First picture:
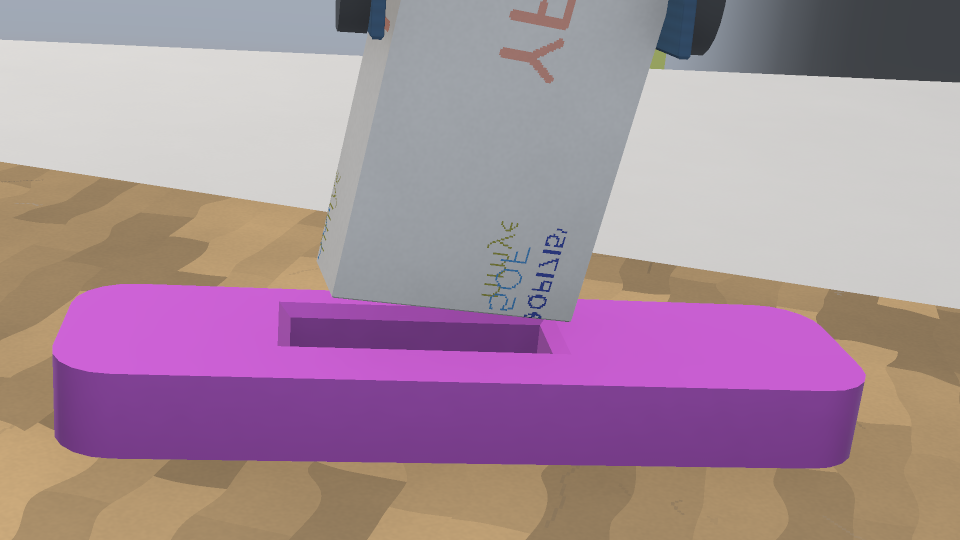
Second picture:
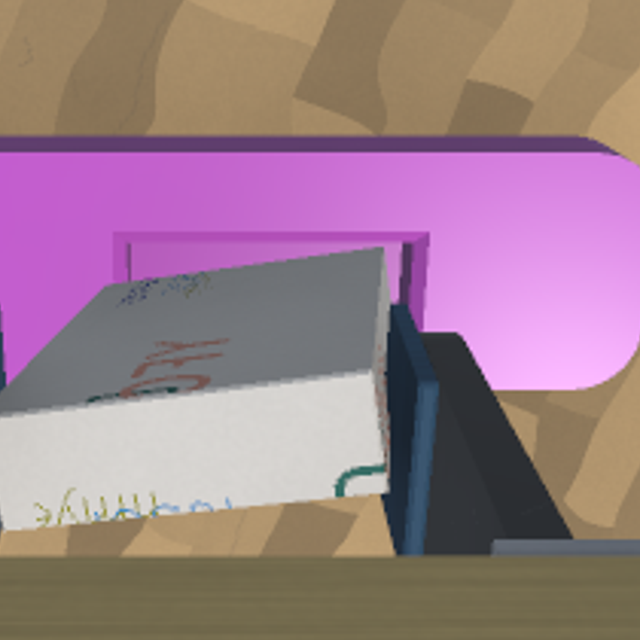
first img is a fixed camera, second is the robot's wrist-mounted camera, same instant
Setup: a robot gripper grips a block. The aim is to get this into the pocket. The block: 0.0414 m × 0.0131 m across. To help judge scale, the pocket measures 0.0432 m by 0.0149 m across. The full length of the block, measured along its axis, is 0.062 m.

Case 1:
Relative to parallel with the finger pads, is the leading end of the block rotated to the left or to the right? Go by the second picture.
right

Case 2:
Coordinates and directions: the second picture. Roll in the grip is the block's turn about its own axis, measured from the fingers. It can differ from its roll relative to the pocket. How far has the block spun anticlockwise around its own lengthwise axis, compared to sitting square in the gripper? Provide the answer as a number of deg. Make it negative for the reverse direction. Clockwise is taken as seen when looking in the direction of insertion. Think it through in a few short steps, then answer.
Across its leading end, its midline runs from (113, 326) to (389, 290)
Square in the fingers, that would run from (111, 303) to (390, 314)
So it's rolled about 10° anticlockwise
So: 10

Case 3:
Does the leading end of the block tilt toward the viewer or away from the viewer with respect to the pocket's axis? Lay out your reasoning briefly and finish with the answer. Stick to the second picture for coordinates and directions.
Leading end at (248, 308)
50 mm back along its center line: (196, 418)
If it were straight, that would be at (266, 445)
The difference has a component of 35.2 px toward the viewer
At about 8.27 px/mm, that's 35.2 / 8.27 = 4.3 mm
Its tail end leans asin(4.3 / 50) = 5° that way, so its leading end points away from the viewer
So: away

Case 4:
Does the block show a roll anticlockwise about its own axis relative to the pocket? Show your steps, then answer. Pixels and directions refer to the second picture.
Across its leading end, its midline runs from (113, 326) to (389, 290)
Matched to the pocket, that would run from (111, 302) to (390, 314)
So it's rolled about 10° anticlockwise
So: yes

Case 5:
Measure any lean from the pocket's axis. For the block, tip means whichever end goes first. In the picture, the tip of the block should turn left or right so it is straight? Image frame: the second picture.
left

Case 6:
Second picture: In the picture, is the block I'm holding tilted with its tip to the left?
No
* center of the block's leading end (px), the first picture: (444, 293)
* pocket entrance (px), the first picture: (421, 327)
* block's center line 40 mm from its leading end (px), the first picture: (506, 62)
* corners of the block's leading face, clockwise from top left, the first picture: (316, 262), (544, 288), (570, 323), (331, 298)
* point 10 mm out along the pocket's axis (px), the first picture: (426, 271)
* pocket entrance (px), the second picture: (269, 293)
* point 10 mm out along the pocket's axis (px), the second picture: (273, 313)
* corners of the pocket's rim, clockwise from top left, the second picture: (126, 245), (415, 245), (409, 340), (128, 340)
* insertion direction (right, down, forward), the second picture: [0.00, -0.39, 0.92]
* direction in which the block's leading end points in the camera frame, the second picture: [0.16, -0.33, 0.93]
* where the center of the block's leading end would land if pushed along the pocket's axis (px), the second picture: (247, 296)
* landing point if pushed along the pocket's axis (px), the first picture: (441, 326)
